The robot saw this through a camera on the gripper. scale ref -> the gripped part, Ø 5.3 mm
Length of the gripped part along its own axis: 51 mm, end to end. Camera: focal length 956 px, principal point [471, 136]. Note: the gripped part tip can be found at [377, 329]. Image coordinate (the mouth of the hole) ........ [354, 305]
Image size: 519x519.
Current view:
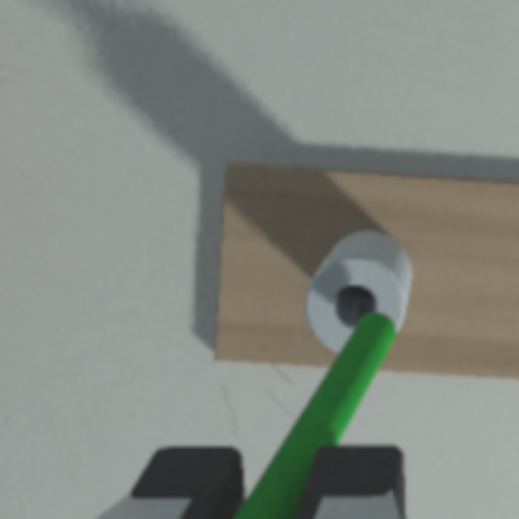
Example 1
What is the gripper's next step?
Swing the gripped part's back end 11 degrees right and 12 degrees up in the image, pivoting on its leading end. Move the gripped part 3.4 mm left and 2.4 mm up in the image. Then slide it straight in.
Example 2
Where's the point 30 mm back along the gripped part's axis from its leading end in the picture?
[301, 459]
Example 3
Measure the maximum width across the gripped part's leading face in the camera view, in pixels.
39 px
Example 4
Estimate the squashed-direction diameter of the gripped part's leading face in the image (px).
34 px
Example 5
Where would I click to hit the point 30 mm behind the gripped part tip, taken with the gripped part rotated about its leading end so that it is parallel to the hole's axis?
[354, 405]
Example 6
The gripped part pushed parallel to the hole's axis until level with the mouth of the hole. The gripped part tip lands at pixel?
[379, 322]
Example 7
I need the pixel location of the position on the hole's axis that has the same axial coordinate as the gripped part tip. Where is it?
[351, 312]
